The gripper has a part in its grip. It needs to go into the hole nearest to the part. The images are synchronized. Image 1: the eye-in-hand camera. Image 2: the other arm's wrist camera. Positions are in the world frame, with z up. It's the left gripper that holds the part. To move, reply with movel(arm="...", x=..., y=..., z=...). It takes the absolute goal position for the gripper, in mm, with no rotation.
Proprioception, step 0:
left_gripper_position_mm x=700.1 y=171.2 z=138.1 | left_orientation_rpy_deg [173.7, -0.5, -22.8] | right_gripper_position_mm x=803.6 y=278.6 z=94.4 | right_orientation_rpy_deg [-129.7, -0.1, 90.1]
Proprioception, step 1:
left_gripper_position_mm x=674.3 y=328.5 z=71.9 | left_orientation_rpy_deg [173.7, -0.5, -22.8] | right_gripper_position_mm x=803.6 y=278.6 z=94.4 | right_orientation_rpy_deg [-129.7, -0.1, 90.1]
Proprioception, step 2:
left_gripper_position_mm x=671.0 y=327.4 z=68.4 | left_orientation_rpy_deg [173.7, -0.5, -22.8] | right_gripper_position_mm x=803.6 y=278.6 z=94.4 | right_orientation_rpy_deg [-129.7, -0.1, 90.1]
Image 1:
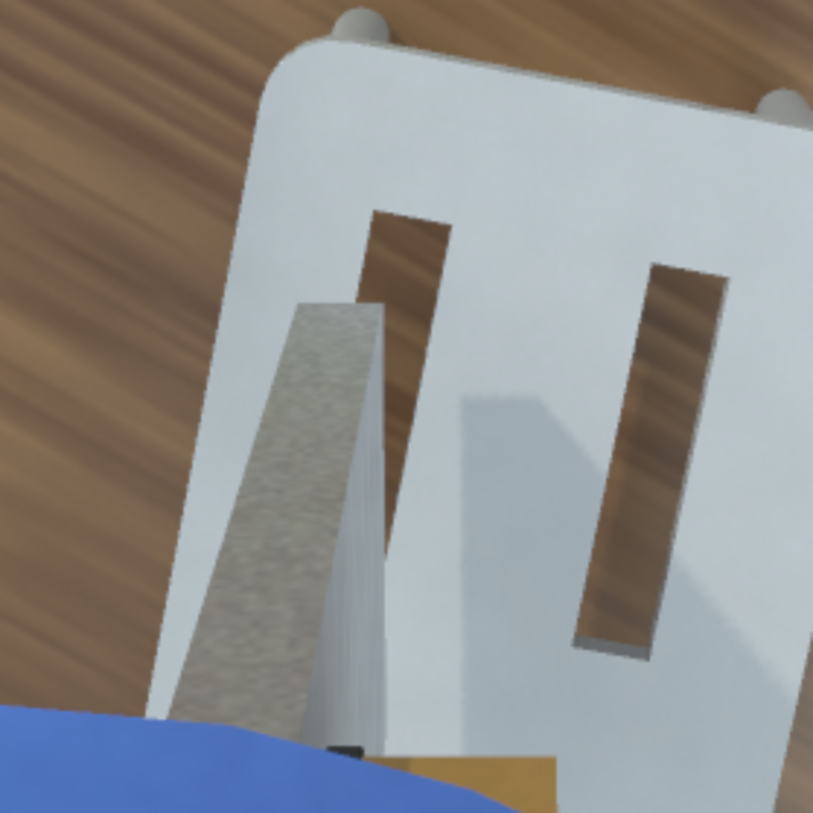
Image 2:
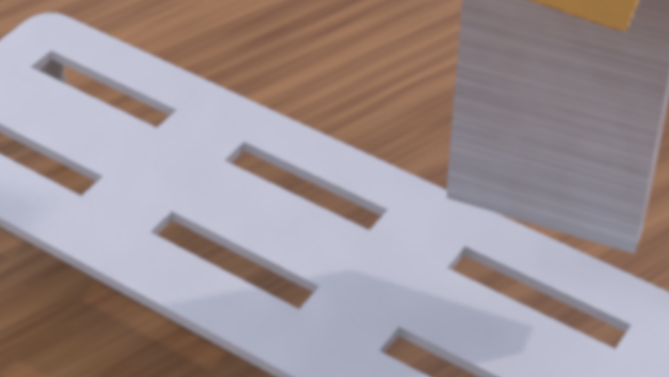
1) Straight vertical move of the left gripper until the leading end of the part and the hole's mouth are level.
movel(arm="left", x=671.0, y=327.4, z=50.8)
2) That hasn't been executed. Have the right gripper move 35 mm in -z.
movel(arm="right", x=803.6, y=278.6, z=59.4)
